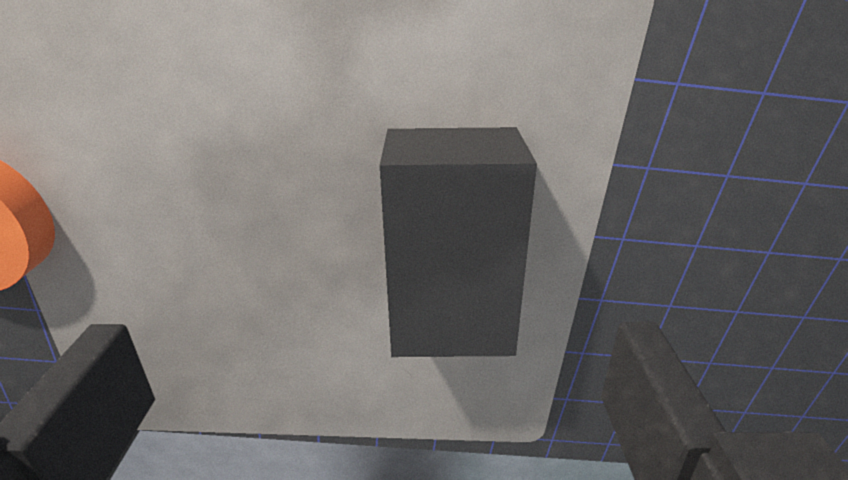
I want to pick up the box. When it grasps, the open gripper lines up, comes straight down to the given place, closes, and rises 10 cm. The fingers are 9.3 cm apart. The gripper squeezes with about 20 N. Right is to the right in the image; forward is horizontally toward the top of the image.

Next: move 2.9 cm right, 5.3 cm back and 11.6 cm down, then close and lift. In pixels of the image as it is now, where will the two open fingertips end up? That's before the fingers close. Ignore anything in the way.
(364, 268) and (566, 267)

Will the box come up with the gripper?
Yes
